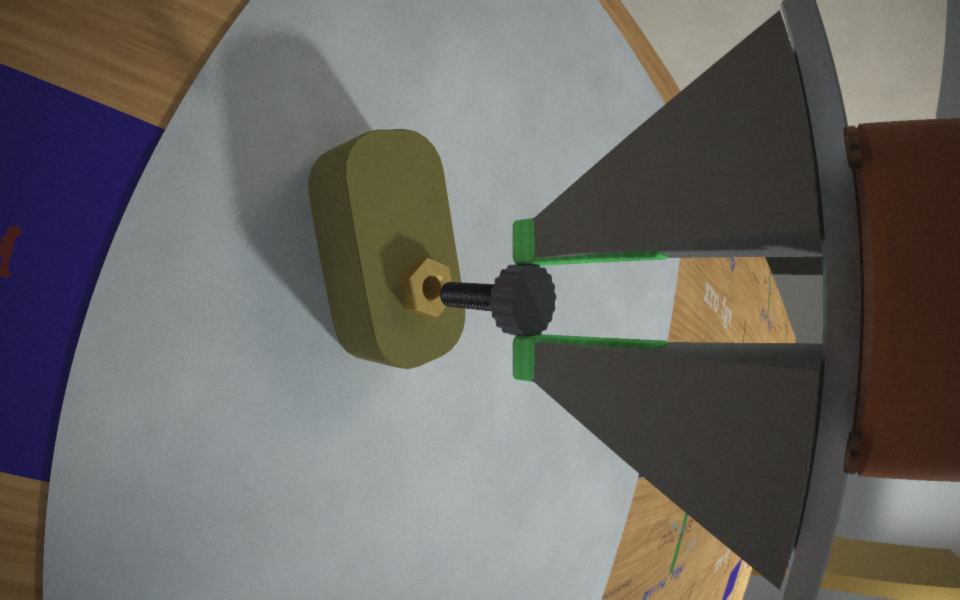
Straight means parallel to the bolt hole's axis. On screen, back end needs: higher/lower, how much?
Higher, 2°

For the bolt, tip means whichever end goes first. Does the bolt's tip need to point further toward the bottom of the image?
Yes

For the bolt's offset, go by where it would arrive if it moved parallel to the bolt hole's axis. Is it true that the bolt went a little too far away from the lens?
No

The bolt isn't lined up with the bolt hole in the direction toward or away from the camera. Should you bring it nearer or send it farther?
Farther

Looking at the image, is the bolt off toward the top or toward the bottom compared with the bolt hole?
It's off toward the bottom of the image.
